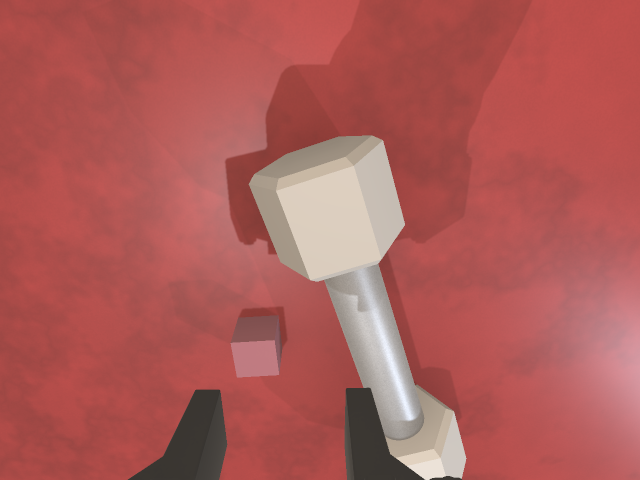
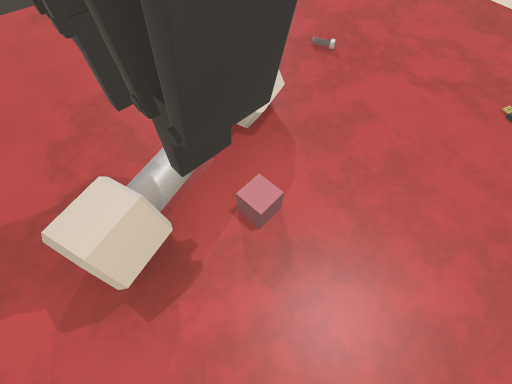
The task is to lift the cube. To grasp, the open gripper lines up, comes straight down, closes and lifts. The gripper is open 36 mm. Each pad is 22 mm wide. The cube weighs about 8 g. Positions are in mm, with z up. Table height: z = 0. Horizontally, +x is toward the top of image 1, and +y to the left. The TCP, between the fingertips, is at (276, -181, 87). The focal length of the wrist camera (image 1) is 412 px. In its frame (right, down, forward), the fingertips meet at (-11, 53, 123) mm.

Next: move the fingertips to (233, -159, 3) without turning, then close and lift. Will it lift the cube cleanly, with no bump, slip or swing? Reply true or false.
true

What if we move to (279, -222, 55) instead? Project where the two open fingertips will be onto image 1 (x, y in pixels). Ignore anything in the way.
(353, 341) and (451, 340)

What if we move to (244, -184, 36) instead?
(261, 378) and (342, 378)

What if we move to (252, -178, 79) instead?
(227, 450) and (334, 449)
